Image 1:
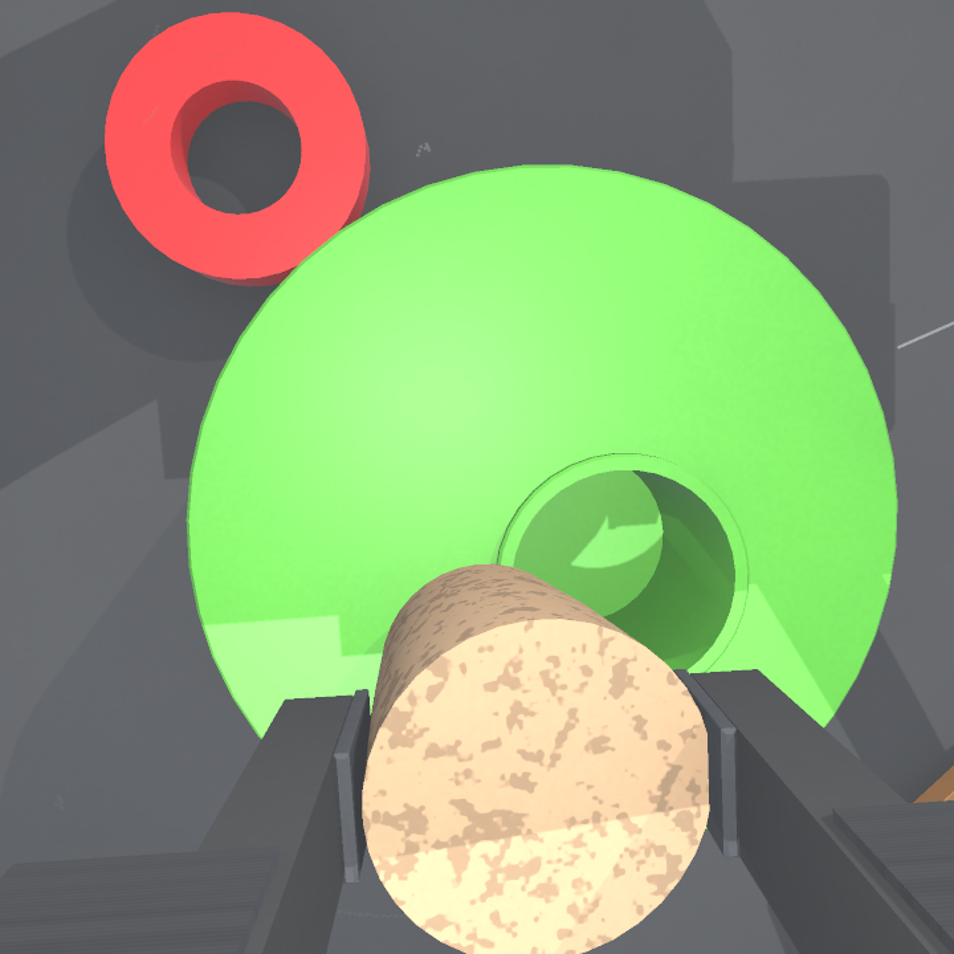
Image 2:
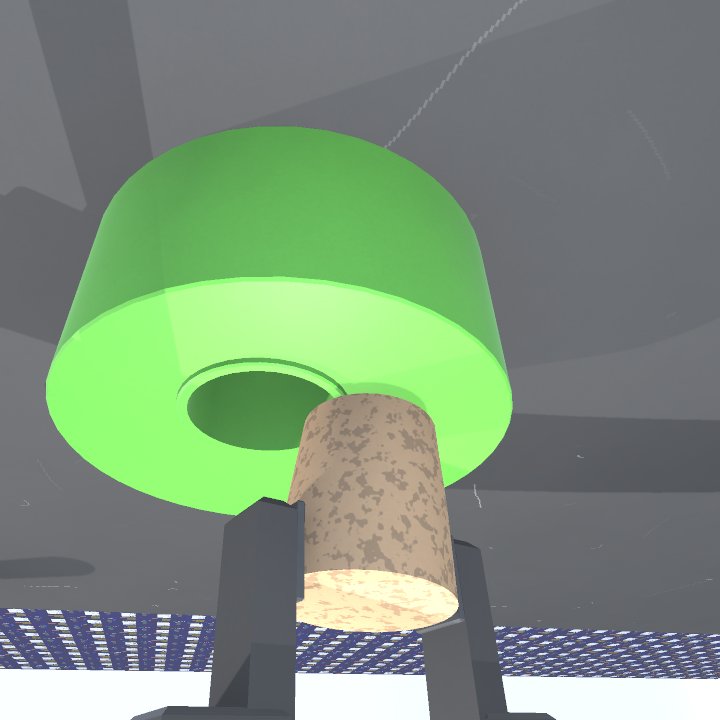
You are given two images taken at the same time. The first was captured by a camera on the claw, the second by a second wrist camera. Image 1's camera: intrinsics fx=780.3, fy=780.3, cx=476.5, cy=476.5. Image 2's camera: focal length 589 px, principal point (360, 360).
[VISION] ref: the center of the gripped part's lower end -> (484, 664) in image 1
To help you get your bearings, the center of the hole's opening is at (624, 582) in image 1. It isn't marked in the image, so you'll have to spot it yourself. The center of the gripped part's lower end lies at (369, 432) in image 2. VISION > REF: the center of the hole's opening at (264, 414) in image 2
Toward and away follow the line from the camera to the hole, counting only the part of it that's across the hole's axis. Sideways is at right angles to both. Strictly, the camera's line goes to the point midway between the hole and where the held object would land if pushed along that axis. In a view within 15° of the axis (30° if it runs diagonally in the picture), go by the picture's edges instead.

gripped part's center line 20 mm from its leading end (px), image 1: (513, 729)
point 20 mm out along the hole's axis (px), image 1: (668, 626)
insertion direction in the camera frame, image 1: [-0.05, -0.10, 0.99]
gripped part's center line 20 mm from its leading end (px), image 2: (366, 526)
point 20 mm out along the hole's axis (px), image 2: (257, 512)
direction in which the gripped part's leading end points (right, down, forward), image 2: [0.04, -0.77, 0.64]
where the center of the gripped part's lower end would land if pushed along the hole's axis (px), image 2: (369, 422)
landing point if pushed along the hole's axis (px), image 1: (483, 658)
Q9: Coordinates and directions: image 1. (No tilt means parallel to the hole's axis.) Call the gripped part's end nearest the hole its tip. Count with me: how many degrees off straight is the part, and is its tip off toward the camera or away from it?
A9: 3 degrees, toward the camera.
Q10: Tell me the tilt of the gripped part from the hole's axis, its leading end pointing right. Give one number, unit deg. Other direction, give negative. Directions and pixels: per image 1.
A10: -5
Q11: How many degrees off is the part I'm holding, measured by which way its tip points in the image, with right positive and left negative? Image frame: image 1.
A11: -5°
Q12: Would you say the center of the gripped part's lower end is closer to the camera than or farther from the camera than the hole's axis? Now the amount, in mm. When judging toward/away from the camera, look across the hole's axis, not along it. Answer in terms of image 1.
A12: 0.3 mm farther
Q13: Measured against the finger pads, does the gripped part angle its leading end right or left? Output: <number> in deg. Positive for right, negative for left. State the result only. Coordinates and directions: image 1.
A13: -7
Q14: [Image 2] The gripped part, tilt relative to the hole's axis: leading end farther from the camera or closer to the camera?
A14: farther
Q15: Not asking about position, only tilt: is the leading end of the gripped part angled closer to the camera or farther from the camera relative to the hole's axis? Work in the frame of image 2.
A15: farther
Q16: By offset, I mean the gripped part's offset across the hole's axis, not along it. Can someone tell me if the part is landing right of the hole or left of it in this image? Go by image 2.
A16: It's landing right of it.
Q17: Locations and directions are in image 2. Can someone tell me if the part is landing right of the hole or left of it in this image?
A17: It's landing right of it.
